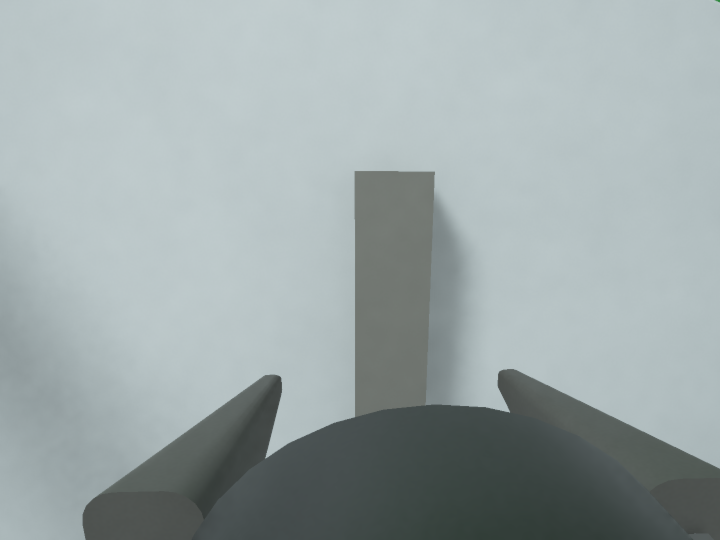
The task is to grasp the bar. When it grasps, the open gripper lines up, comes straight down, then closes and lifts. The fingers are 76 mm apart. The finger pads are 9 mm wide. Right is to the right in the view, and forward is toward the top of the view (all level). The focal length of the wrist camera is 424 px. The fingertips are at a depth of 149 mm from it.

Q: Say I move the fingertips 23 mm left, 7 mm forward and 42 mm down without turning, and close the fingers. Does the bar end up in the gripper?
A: No.

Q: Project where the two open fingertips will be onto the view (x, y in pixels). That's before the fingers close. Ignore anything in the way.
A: (244, 324) and (415, 320)

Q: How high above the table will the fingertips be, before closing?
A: 7 mm

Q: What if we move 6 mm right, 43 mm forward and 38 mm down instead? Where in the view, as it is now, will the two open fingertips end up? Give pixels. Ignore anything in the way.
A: (307, 246) and (489, 242)

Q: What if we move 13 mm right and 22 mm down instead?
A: (322, 358) and (511, 354)
